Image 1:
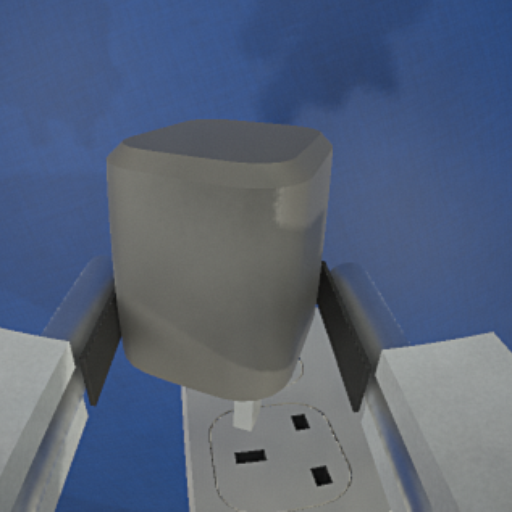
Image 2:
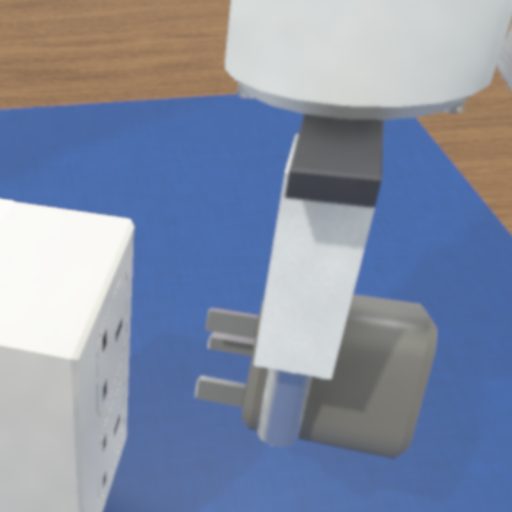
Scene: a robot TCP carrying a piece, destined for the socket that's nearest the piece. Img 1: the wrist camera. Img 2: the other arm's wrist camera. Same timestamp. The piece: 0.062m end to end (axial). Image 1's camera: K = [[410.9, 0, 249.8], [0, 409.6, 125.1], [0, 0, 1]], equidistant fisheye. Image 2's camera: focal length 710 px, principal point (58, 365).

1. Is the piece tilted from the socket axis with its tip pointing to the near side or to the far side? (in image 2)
Far side

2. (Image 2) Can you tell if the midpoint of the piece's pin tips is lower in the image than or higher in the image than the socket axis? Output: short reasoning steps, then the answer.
Tip at (206, 345), socket at (112, 345)
Gap along the axis ≈ 27.6 mm
Pushed straight in, it lands at (123, 330)
Its miss has a component of 17.3 px toward the top of the picture
Scale that way ≈ 3.11 px/mm
Offset = 17.3 / 3.11 = 5.6 mm
=> Higher

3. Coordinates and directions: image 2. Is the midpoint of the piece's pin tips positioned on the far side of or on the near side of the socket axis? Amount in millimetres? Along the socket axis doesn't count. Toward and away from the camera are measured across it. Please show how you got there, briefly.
Image 2: tip at (206, 345), socket at (112, 345)
Image 1: tip at (225, 380), socket at (277, 453)
Let g be the gap along the axis, d the offset away from image 2's camera, and s the offset downward in image 2
s ≈ -5.6 mm
In image 2 it looks 29.4 mm out along the axis: 0.98 g + 0.18 d = 29.4
In image 1 it looks -14.1 mm across the axis (right is positive): -0.87 d + 0.49 s = -14.1
Solving: g = 27.6 mm, d = 13.1 mm
=> Far side, 13.1 mm

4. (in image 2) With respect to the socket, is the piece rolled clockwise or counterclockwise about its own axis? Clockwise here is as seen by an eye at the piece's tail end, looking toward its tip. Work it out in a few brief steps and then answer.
Across its tip, its midline runs from (200, 386) to (213, 302)
Matched to the socket, that would run from (204, 375) to (209, 312)
So it's rolled about 28° clockwise
=> Clockwise

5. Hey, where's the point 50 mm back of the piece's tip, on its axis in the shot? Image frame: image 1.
(229, 195)

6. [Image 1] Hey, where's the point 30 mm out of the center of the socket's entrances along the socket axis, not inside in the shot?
(282, 381)

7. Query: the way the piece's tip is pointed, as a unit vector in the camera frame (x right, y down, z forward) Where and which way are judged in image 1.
[-0.04, 0.99, 0.16]

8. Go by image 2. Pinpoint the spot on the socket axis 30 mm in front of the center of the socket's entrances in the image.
(208, 364)

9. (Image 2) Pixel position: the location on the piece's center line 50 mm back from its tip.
(373, 374)

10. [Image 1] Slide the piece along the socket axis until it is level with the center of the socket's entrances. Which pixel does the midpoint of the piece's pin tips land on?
(227, 445)

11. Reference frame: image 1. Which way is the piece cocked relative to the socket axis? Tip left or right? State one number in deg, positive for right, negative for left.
-2

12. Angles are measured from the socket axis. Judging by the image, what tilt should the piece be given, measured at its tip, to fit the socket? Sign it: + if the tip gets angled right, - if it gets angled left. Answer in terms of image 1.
2°
